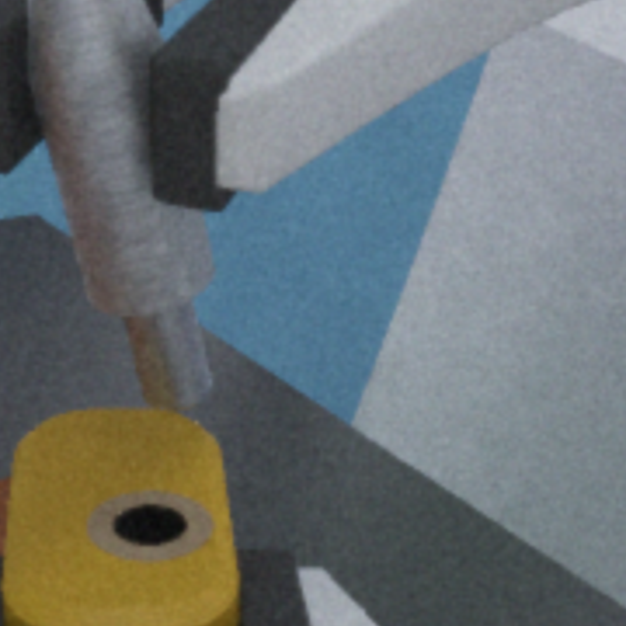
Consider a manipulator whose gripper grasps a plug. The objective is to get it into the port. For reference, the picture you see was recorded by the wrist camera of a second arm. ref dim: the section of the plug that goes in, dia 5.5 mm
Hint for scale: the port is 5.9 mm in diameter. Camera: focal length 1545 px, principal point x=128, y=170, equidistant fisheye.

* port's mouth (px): x=149, y=525
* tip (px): x=179, y=396
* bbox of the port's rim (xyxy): [112, 505, 187, 546]
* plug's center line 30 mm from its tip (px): x=94, y=49
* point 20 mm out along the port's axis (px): x=146, y=295
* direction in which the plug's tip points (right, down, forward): [0.21, 0.87, 0.44]
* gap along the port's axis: 8.9 mm
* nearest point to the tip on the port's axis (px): x=148, y=427
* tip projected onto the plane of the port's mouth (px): x=179, y=492
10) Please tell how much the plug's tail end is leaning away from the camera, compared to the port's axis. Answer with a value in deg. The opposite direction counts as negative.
-6
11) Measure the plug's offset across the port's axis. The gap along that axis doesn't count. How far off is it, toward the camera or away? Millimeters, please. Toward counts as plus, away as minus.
-4.8 mm
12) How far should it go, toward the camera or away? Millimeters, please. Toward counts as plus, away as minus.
+4.8 mm
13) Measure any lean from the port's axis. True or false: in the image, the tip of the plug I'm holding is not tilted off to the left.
True
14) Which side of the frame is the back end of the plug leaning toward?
Left
